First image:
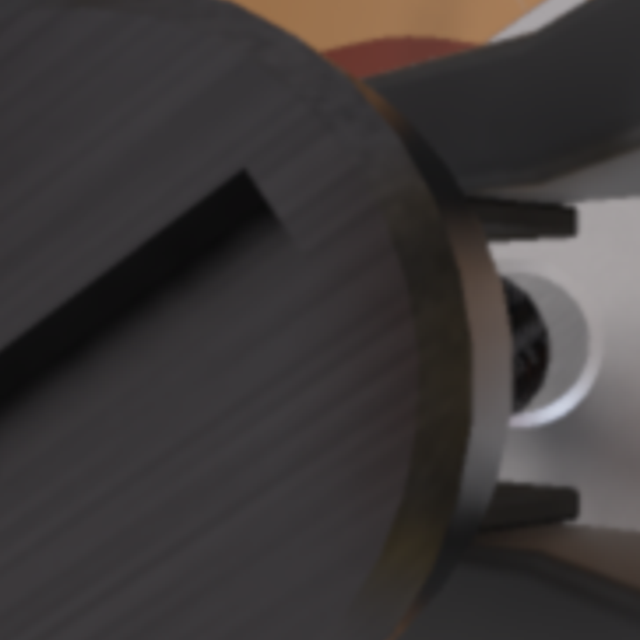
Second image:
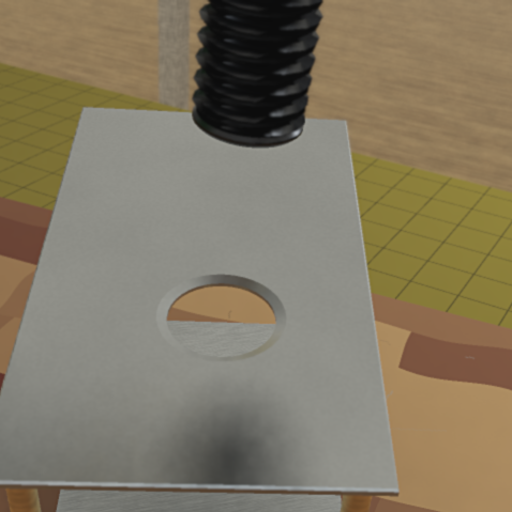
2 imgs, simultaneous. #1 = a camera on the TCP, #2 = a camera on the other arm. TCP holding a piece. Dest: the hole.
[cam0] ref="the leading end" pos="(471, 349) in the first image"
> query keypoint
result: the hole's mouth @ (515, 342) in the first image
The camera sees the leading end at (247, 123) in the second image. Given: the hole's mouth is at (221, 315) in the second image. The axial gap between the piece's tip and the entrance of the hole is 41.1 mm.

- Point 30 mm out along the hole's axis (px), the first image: (488, 318)
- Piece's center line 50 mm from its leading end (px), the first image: (387, 355)
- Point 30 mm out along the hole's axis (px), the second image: (225, 189)
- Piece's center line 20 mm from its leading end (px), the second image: (261, 9)
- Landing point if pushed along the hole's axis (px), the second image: (239, 302)
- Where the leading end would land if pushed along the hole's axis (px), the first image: (511, 376)

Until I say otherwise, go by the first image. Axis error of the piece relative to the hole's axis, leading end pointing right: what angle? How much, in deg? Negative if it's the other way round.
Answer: 1

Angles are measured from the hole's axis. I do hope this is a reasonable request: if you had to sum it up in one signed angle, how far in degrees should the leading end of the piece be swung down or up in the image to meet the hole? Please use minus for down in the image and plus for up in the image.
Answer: -6°

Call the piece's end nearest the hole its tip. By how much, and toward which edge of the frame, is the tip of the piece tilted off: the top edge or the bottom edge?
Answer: 6° toward the top edge

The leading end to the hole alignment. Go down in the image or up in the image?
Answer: Up

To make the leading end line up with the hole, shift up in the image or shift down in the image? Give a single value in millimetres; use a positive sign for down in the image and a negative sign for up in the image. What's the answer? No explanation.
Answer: -5
